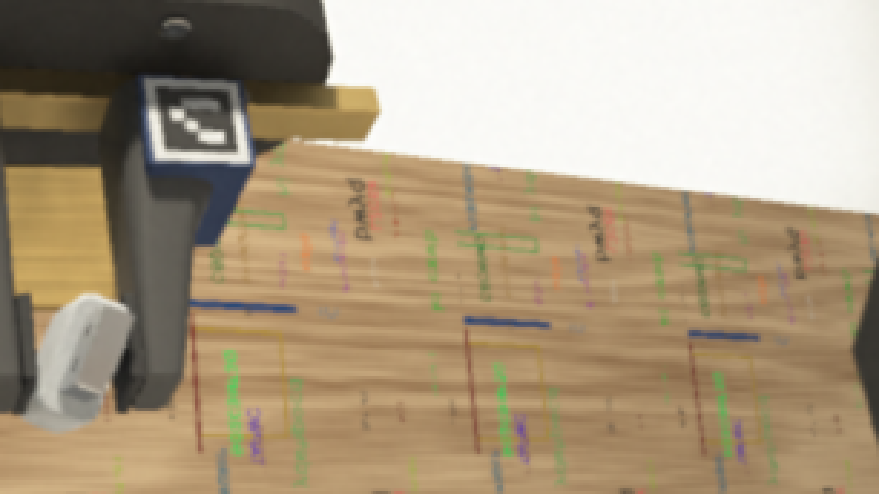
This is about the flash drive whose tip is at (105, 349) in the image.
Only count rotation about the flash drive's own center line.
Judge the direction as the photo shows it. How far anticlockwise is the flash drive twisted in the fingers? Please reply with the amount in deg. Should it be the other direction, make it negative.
-22

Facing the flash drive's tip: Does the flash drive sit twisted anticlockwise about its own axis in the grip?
no

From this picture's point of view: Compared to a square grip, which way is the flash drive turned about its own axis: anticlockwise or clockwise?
clockwise

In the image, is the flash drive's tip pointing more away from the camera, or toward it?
toward

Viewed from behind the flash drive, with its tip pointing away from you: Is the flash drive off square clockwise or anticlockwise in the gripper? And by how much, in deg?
22 degrees anticlockwise
